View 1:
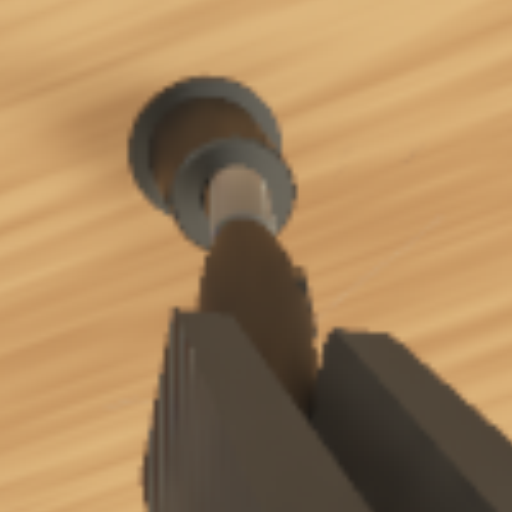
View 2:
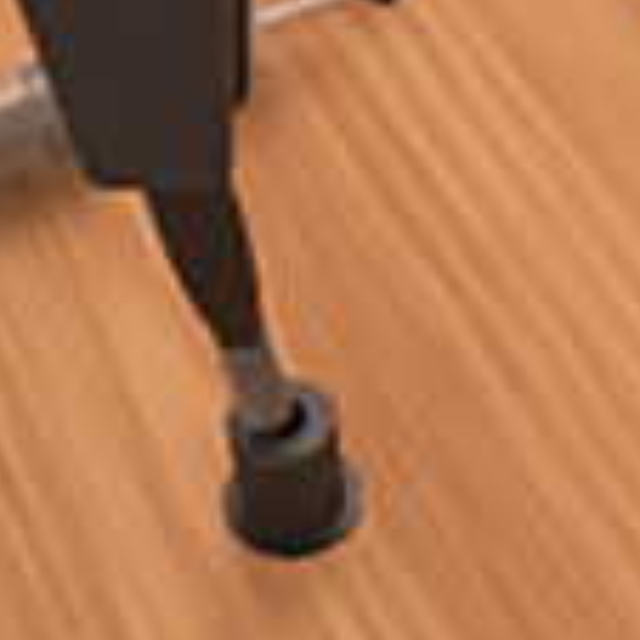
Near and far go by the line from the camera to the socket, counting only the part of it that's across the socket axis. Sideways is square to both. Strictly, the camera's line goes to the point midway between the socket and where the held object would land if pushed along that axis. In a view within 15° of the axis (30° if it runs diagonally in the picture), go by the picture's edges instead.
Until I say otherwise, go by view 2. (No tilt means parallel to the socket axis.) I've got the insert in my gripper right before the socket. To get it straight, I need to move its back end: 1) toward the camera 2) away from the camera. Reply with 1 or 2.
2
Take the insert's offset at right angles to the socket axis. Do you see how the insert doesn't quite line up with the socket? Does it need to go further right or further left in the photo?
It needs to go further right.
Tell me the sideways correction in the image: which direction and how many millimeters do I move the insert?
Right, 1.3 mm
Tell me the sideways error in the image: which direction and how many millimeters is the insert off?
Left, 1.3 mm
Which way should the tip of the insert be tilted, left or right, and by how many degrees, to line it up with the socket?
Left, 5 degrees
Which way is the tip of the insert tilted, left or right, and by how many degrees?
Right, 5 degrees
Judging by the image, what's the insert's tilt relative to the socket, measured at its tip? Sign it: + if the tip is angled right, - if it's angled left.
5°
